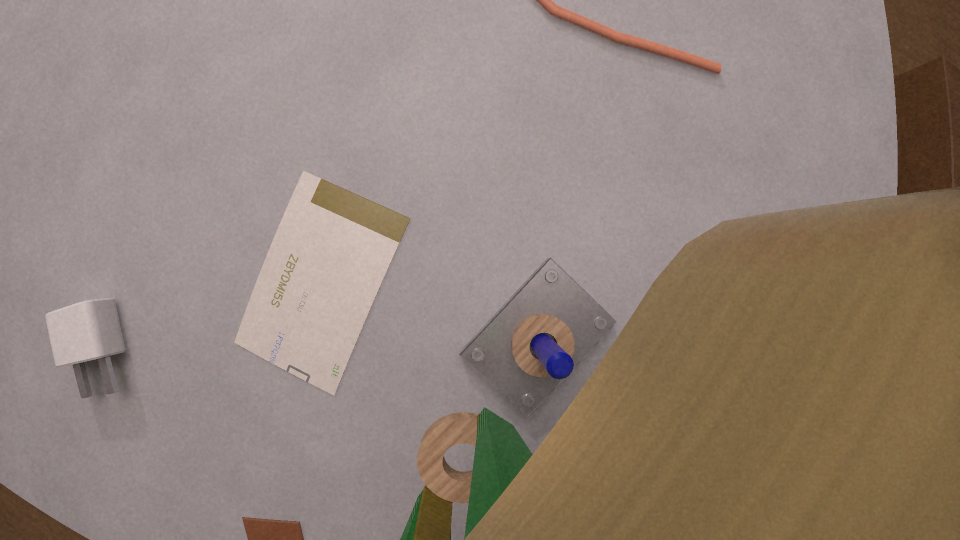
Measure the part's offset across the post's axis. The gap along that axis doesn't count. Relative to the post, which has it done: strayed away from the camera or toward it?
away
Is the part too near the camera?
No
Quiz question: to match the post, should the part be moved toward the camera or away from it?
Toward it
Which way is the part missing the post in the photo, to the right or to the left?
It's missing it to the left.
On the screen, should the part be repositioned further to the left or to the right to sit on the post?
It should be repositioned further to the right.
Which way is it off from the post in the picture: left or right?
Left
